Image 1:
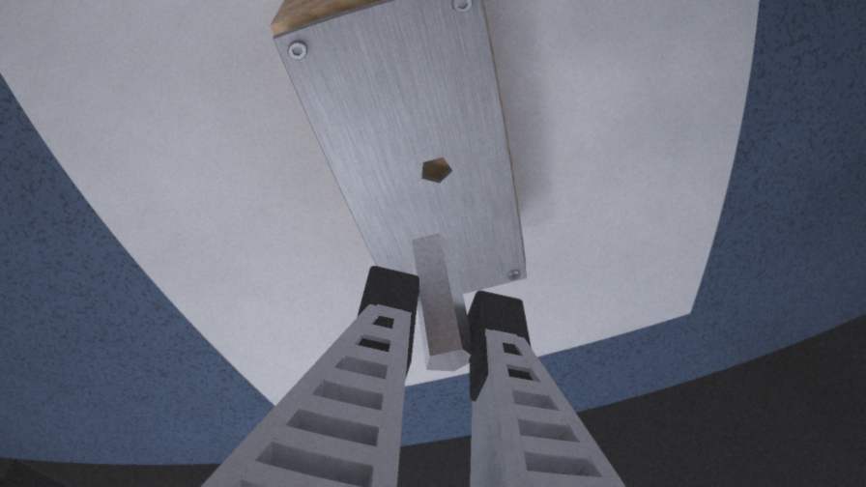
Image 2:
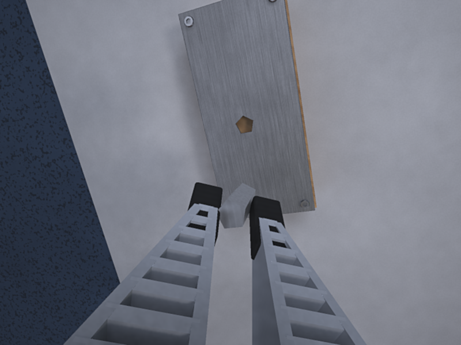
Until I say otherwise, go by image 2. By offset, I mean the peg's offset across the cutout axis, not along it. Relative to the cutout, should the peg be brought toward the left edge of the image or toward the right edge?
It should be brought toward the left edge.
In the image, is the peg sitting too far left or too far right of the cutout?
Right
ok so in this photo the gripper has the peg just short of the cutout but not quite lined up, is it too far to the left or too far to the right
too far to the right
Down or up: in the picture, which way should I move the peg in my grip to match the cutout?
up
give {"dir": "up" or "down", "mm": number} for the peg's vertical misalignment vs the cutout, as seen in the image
{"dir": "down", "mm": 22}
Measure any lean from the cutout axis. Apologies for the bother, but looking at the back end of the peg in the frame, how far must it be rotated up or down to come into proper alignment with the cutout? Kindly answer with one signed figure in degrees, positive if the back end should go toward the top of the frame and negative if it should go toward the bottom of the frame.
-7°
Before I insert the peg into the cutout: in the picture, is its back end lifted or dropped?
Lifted
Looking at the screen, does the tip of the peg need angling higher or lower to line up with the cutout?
Higher
